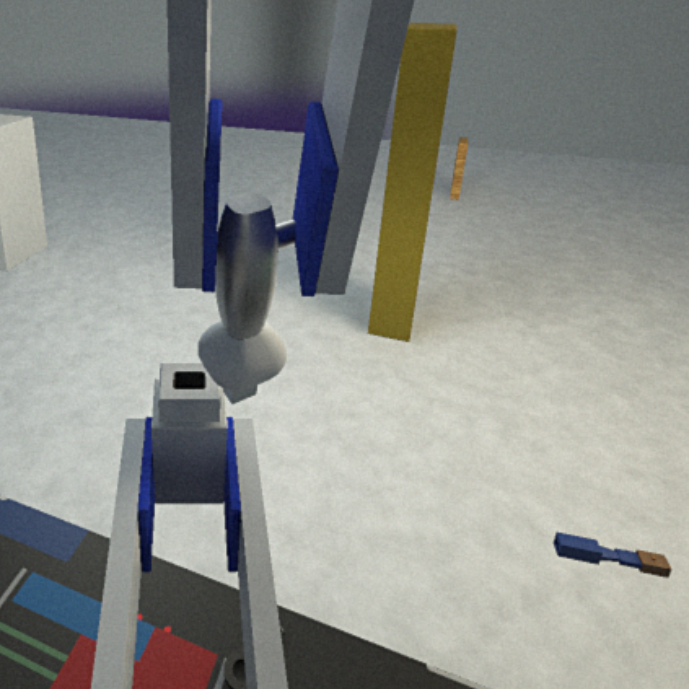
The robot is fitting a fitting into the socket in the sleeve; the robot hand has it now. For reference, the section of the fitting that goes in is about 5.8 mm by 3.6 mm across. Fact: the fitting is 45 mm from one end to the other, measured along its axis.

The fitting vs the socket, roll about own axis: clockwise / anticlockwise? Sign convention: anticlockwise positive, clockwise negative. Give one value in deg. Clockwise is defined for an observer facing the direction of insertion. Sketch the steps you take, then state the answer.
Across its tip, its midline runs from (227, 398) to (252, 388)
Matched to the socket, that would run from (225, 393) to (254, 393)
So it's rolled about 26° anticlockwise
Final answer: 26

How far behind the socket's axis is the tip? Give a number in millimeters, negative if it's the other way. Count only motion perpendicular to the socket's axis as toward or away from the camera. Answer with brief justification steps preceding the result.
Tip at (239, 393), socket at (189, 380)
Gap along the axis ≈ 0.2 mm
Pushed straight in, it lands at (239, 394)
Its miss has a component of 11.4 px toward the viewer
Scale that way ≈ 3.91 px/mm
Offset = 11.4 / 3.91 = 2.9 mm
Final answer: -2.9

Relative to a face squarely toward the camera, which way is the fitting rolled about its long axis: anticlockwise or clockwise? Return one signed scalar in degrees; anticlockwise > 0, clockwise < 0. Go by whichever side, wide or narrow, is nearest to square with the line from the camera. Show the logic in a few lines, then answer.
Across its tip, its midline runs from (227, 398) to (252, 388)
Square to the camera, that would run from (225, 392) to (254, 394)
So it's rolled about 32° anticlockwise
Final answer: 32

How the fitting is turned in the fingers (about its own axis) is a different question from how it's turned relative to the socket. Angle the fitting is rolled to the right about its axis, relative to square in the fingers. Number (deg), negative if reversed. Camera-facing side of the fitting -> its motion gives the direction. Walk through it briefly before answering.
Across its tip, its midline runs from (227, 398) to (252, 388)
Square in the fingers, that would run from (225, 393) to (254, 394)
So it's rolled about 30° to the right
Final answer: 30

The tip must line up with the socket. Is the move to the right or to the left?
Left

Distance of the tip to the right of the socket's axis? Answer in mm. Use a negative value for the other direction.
10.3

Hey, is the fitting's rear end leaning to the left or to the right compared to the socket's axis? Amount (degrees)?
1 degree left
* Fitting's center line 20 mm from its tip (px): (243, 319)
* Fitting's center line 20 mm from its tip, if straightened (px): (245, 319)
